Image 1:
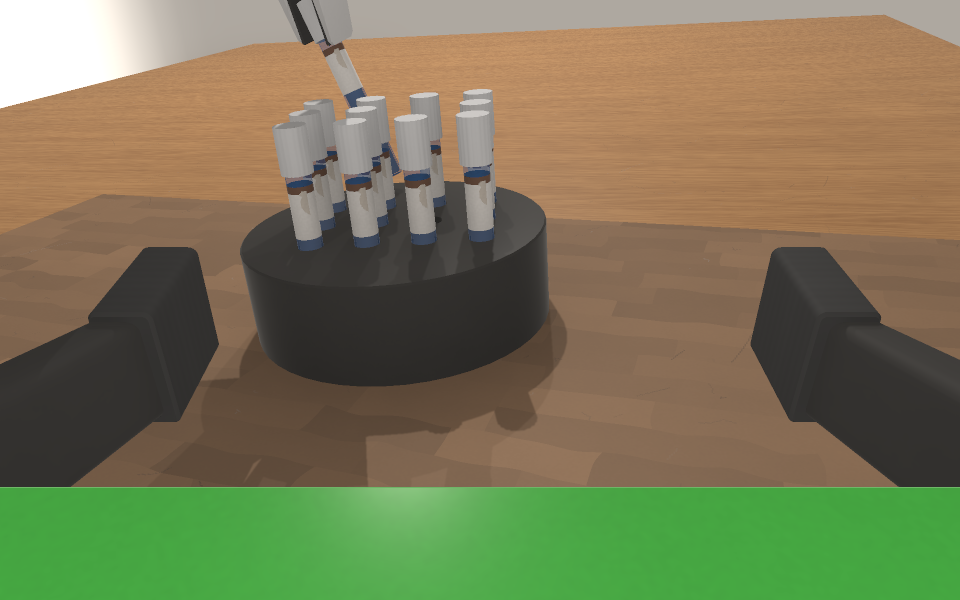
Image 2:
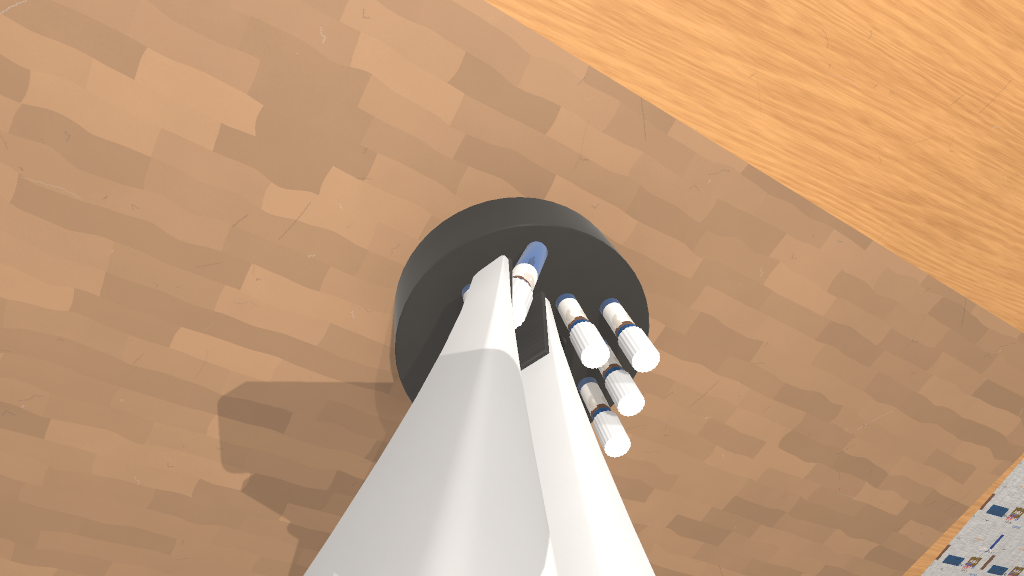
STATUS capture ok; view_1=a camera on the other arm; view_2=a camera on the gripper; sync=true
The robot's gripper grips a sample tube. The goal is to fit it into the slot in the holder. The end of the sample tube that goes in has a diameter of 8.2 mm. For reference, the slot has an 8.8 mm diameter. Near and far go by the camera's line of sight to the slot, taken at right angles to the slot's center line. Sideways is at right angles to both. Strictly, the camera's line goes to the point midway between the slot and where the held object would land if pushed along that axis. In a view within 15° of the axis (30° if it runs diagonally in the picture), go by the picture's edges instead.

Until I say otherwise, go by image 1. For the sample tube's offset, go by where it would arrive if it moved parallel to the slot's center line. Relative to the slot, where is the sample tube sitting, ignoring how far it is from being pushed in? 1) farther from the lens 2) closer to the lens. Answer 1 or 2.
1
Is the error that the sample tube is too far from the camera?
Yes
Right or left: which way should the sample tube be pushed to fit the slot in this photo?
It should be pushed to the right.
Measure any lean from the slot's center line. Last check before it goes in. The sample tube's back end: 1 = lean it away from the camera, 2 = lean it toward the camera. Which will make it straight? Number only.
2
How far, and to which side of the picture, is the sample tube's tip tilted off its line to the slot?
19° to the right
